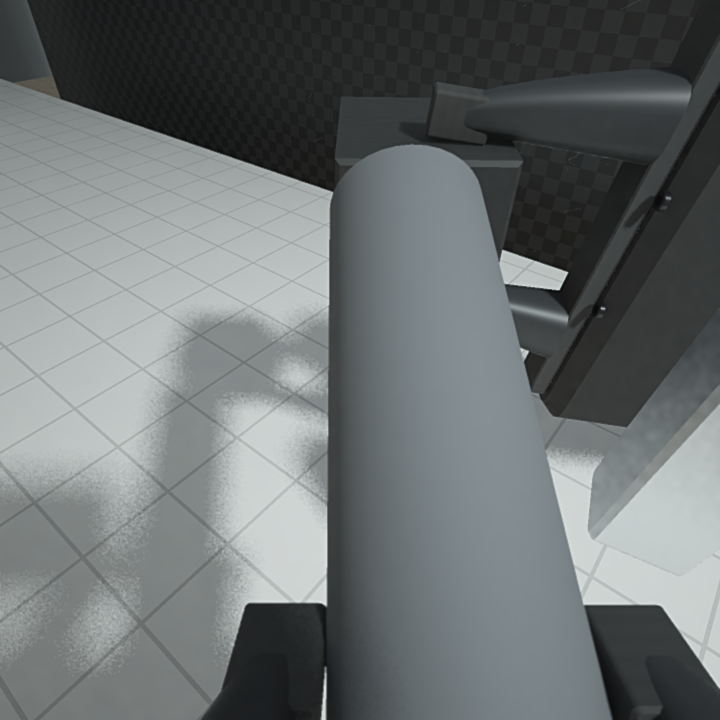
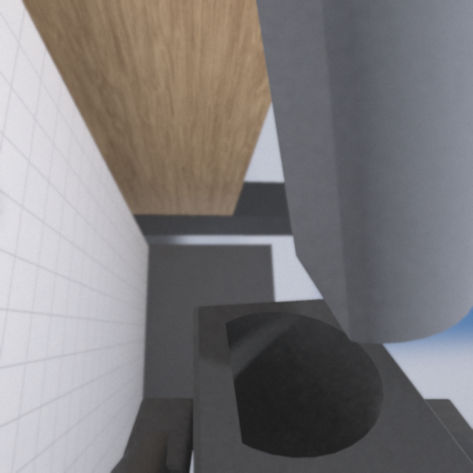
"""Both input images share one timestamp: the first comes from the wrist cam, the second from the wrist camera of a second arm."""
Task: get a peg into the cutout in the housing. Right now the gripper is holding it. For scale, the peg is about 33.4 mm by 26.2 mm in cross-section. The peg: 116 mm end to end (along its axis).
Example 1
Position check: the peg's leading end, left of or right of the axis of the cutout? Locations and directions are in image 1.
Left
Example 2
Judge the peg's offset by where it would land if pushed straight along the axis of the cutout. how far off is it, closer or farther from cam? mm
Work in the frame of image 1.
closer, 17.1 mm
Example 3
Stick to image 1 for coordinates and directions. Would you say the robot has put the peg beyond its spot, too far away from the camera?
No
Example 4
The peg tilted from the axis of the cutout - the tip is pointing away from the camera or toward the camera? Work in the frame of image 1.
Toward
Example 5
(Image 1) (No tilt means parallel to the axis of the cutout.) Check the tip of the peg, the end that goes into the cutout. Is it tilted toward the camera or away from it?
Toward the camera
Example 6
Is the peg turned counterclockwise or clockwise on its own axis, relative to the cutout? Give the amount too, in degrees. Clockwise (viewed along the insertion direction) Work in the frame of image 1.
Counterclockwise, 1°
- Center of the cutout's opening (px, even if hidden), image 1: (419, 244)
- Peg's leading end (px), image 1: (405, 213)
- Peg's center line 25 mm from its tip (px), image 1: (415, 300)
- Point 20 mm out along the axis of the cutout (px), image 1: (426, 289)
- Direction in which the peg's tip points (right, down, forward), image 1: [-0.02, -0.83, 0.56]
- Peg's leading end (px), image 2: (366, 276)
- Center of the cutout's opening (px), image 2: (284, 366)
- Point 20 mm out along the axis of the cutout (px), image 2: (292, 269)
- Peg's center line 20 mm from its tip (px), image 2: (361, 174)
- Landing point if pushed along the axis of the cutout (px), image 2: (355, 339)
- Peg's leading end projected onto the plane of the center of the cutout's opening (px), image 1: (401, 184)
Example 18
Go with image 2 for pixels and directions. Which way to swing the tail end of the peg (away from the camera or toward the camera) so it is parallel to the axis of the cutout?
Away
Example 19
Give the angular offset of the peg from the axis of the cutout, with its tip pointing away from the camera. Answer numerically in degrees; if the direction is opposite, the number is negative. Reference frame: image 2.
+7
